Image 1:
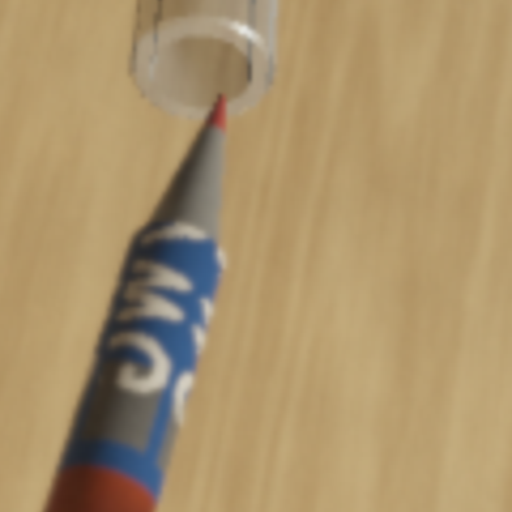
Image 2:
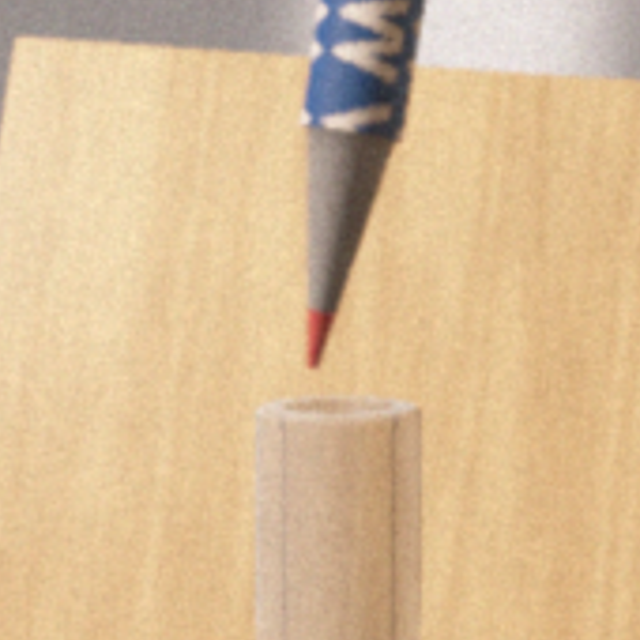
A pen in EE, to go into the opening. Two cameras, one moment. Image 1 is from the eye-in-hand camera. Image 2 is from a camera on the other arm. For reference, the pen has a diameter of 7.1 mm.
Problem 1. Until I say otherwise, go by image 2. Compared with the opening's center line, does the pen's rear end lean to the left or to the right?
Right
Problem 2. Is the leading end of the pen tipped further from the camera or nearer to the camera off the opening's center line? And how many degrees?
Nearer, 1°
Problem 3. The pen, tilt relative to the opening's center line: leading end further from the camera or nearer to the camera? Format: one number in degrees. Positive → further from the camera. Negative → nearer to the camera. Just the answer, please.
-1
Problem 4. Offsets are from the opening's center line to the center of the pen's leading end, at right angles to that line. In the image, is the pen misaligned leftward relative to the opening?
Yes
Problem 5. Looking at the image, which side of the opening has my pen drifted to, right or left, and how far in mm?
Left, 1.8 mm
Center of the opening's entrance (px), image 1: [201, 72]
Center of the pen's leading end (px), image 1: [222, 97]
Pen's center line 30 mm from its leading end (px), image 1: [129, 409]
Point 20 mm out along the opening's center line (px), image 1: [187, 269]
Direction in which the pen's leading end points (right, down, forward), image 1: [0.27, -0.75, 0.60]
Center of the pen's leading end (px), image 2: [312, 369]
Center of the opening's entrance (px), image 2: [338, 405]
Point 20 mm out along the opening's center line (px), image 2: [338, 111]
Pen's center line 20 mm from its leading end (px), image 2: [360, 77]
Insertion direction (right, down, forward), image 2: [0.00, 0.99, 0.11]
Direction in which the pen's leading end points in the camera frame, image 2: [-0.16, 0.98, 0.09]
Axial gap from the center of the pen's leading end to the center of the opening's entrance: 2.5 mm
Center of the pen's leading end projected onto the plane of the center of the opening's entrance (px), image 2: [312, 405]
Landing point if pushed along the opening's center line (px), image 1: [224, 74]
